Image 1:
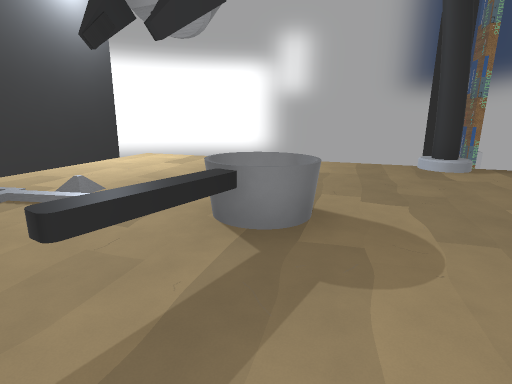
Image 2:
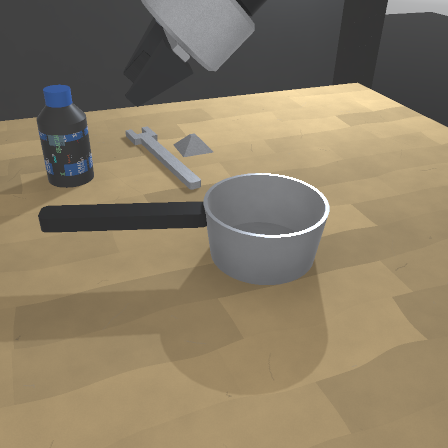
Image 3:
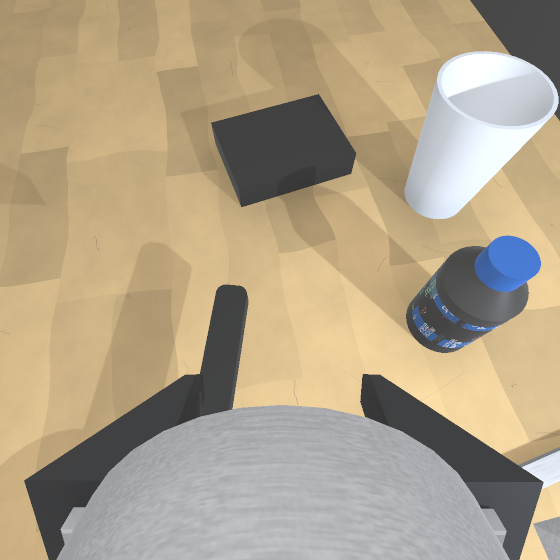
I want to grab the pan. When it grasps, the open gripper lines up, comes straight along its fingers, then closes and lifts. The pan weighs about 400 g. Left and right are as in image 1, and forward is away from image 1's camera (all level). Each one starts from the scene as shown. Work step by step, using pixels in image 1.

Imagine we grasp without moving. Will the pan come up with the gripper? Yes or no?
Open fingertips: (89, 41) and (149, 32)
Their height above the table: 14.4 cm
Way in: clear.
Between the pads: nothing. They close 12.1 cm to the side of it.
Answer: No

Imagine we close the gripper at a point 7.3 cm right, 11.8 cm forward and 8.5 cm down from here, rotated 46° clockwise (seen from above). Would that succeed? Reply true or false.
Open fingertips: (231, 146) and (244, 151)
Their height above the table: 6.0 cm
Way in: clear.
Between the pads: nothing. They close 0.1 cm short of it.
Answer: false

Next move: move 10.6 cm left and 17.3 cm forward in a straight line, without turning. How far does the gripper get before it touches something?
Path of the gripper's tip: (117, 37) to (92, 72)
Height above the table: 14.4 cm to 14.4 cm
Nothing is in the way.
Answer: All the way
